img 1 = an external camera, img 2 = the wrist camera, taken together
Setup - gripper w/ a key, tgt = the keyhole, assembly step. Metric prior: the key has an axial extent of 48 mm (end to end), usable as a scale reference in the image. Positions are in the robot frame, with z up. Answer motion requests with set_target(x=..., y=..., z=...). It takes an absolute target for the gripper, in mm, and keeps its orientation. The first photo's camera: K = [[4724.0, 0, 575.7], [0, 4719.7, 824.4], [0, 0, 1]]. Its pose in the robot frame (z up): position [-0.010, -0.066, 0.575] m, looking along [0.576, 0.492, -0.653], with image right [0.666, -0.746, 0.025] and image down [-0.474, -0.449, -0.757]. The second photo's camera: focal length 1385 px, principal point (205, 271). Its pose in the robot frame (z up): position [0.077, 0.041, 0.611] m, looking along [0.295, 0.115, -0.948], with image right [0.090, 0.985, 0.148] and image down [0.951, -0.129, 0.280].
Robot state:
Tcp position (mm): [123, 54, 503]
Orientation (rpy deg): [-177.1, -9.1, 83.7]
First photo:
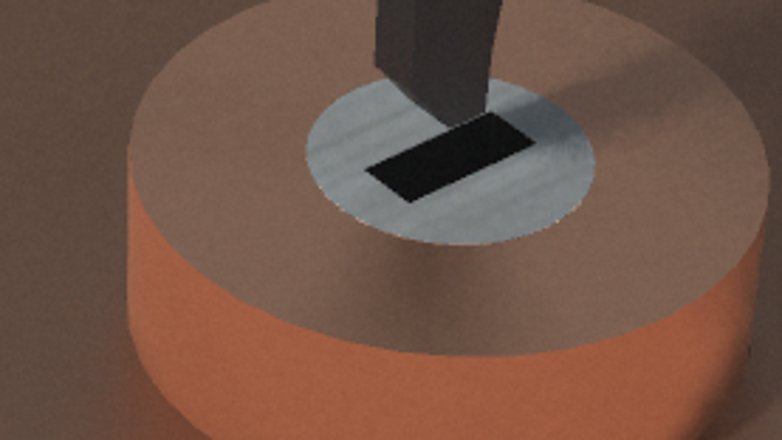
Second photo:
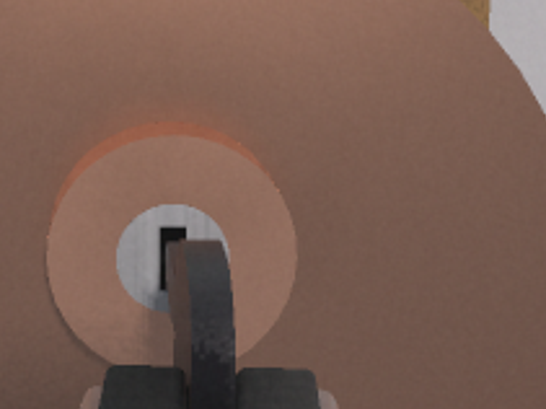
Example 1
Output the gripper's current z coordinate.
503 mm
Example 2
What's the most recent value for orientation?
[-177.1, -9.1, 83.7]
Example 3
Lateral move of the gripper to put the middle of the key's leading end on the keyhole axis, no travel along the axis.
set_target(x=123, y=54, z=503)
